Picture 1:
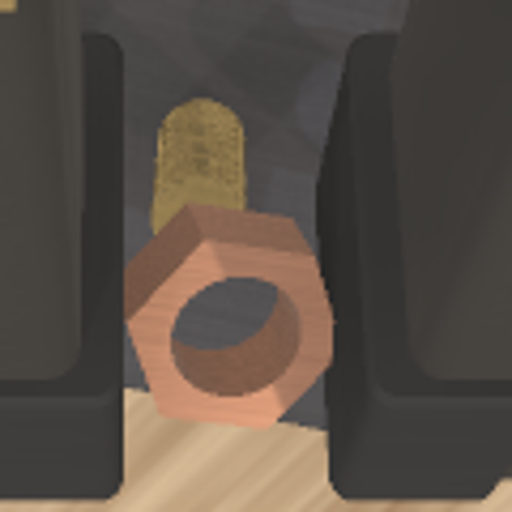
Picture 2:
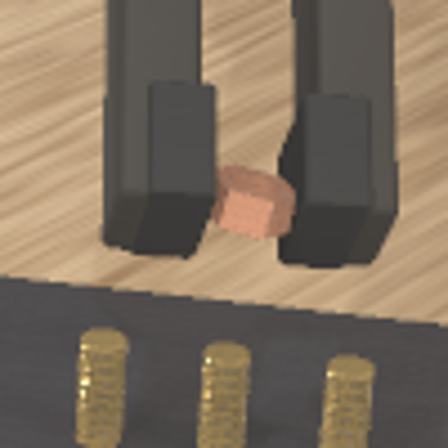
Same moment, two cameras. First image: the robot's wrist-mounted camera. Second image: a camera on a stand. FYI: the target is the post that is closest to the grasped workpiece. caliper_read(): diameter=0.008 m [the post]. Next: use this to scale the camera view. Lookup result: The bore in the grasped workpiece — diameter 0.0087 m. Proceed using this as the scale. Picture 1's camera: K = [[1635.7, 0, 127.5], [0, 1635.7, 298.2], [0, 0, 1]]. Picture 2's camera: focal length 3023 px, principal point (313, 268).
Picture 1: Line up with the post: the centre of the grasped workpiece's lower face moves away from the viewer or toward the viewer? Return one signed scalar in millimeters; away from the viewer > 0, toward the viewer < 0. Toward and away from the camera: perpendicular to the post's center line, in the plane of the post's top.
+4
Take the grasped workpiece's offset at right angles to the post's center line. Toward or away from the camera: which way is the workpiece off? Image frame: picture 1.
Toward the camera
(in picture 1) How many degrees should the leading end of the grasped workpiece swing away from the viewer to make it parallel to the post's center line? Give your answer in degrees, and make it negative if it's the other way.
-2
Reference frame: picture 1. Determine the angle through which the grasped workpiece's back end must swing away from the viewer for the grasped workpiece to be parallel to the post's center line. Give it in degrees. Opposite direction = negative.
+2
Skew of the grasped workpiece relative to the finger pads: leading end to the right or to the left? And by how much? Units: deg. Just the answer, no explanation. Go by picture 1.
Left, 8 degrees
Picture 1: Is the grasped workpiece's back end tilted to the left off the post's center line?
No
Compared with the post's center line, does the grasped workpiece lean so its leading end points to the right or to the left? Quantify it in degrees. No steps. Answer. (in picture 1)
Left, 12 degrees
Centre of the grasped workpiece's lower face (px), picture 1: (216, 293)
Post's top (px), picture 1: (197, 221)
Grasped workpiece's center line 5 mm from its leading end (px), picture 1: (230, 325)
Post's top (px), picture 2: (227, 352)
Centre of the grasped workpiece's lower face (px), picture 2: (243, 221)
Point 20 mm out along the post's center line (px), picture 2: (236, 240)
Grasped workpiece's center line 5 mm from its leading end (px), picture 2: (252, 193)
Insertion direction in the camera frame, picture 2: [-0.08, 0.90, 0.42]
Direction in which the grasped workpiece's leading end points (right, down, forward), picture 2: [-0.28, 0.89, 0.35]
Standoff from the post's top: 21 mm
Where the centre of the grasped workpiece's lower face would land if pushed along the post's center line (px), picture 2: (234, 340)
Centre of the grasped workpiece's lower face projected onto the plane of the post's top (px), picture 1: (219, 172)
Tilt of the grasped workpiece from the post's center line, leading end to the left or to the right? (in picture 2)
Left
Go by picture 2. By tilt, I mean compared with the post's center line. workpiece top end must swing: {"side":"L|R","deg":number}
{"side":"L","deg":11}
